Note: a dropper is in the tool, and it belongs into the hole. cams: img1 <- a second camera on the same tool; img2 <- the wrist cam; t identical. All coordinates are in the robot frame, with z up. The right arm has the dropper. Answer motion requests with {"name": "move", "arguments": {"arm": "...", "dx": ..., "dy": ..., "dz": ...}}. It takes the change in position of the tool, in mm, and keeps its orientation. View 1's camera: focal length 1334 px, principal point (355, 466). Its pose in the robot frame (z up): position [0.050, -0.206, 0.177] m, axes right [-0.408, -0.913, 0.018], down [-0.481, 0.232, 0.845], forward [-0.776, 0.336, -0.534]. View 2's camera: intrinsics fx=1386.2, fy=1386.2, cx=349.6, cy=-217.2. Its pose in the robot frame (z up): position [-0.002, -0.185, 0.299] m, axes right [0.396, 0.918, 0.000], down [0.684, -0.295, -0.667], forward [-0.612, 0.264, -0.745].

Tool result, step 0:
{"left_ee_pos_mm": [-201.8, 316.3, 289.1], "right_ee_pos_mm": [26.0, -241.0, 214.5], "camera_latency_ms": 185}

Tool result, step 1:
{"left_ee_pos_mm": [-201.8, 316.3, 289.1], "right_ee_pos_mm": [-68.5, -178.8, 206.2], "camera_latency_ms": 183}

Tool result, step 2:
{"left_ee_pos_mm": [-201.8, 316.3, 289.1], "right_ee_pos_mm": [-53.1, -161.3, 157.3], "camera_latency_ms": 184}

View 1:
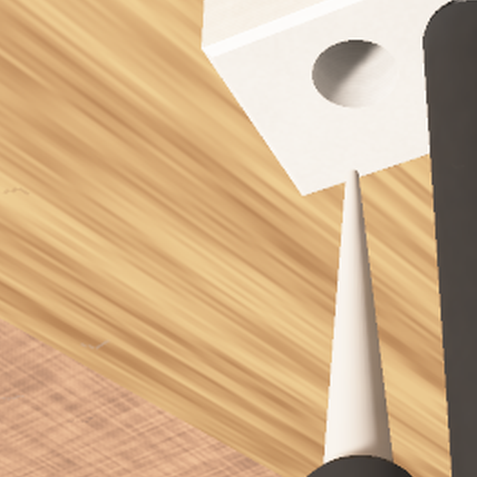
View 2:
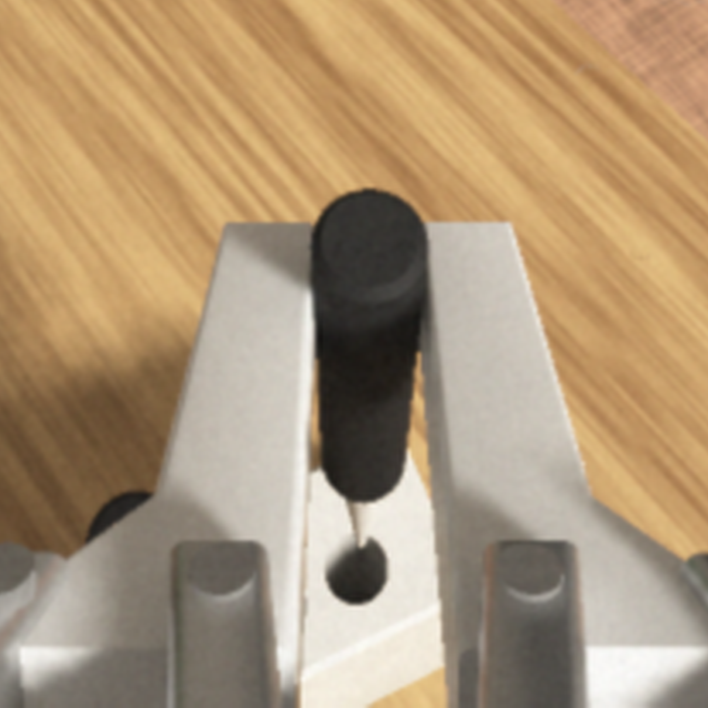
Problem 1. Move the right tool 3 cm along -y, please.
{"name": "move", "arguments": {"arm": "right", "dx": 0.0, "dy": -30.0, "dz": 0.0}}

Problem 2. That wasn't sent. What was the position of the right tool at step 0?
[26.0, -241.0, 214.5]

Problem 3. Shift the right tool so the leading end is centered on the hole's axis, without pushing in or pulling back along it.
{"name": "move", "arguments": {"arm": "right", "dx": -0.1, "dy": -0.6, "dz": 0.0}}
